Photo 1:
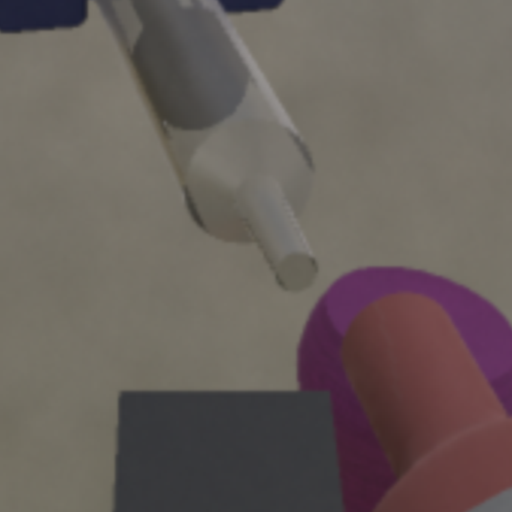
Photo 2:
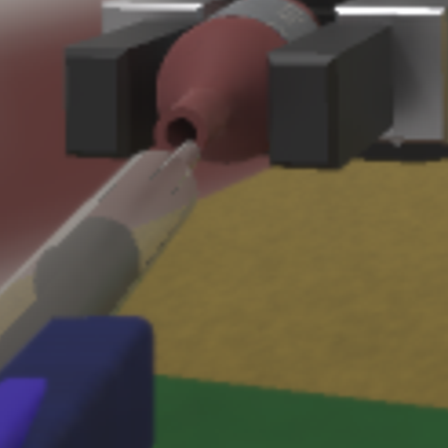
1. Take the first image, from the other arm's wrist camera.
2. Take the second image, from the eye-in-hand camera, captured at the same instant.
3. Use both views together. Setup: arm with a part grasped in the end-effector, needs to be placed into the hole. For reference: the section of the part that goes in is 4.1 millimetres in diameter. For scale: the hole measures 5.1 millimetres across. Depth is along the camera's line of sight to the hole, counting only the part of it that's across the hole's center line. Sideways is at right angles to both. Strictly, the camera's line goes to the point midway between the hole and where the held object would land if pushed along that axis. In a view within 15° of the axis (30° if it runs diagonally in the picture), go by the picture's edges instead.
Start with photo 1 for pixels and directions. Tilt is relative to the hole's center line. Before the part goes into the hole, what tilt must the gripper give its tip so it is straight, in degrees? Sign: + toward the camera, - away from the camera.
-3°
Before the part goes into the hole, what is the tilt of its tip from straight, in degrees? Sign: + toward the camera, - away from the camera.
+3°
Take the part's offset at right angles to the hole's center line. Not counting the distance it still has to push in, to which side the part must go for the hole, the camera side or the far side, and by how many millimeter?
To the far side, 1.9 mm.
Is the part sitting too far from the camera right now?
No
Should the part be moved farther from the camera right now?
Yes
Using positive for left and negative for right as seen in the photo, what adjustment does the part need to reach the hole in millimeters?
-4.2 mm
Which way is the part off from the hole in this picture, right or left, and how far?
Left, 4.2 mm
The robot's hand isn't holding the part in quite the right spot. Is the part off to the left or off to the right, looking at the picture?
It's off to the left.
